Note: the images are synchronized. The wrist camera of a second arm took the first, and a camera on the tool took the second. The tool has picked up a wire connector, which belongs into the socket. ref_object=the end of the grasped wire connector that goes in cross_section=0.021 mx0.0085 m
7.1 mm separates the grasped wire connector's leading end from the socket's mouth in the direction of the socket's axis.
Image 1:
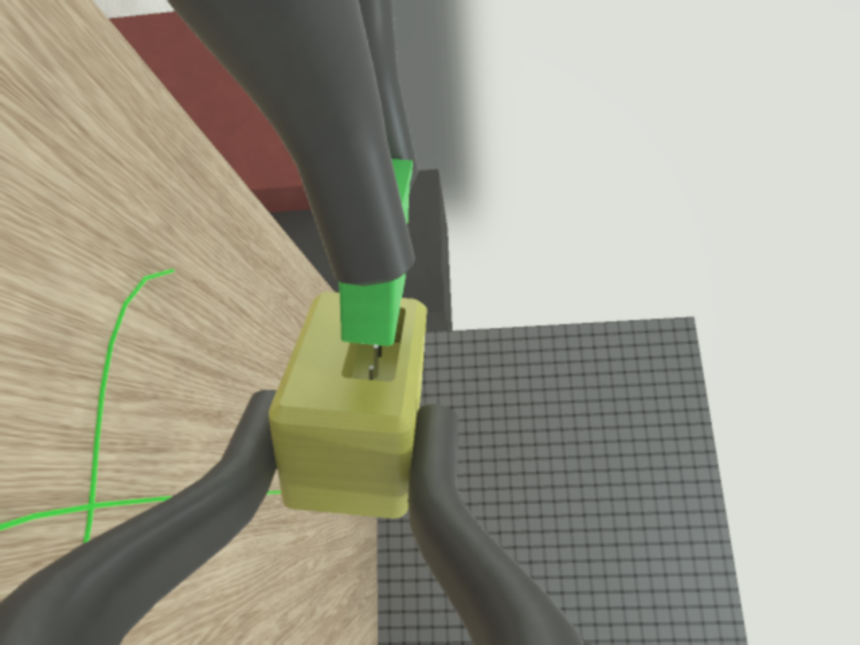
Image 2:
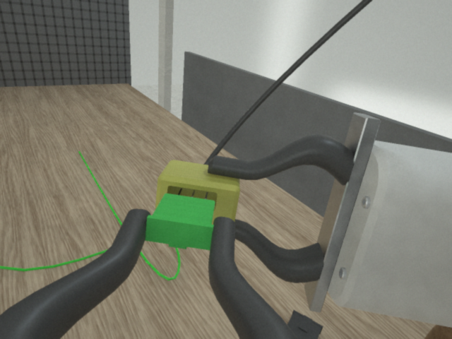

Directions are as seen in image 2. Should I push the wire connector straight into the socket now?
Yes. It's lined up and straight, so guide it straight in.
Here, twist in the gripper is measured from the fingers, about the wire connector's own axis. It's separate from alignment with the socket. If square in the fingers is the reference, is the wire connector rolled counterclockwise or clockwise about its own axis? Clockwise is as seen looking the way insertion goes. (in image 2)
Clockwise
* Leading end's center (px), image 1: [375, 307]
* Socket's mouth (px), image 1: [376, 339]
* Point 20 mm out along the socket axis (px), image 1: [376, 243]
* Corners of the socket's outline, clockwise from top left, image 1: [360, 303], [406, 307], [394, 382], [340, 377]
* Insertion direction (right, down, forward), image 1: [-0.06, 0.80, 0.60]
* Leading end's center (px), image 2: [188, 205]
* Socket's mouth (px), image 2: [191, 198]
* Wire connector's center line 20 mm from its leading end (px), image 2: [180, 230]
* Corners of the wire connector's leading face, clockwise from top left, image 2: [164, 192], [215, 200], [212, 218], [162, 211]
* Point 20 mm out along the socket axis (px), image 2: [184, 220]
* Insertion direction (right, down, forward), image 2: [0.03, -0.31, 0.95]
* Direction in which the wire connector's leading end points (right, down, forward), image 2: [0.03, -0.31, 0.95]
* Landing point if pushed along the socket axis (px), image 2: [191, 199]
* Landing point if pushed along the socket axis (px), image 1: [375, 339]
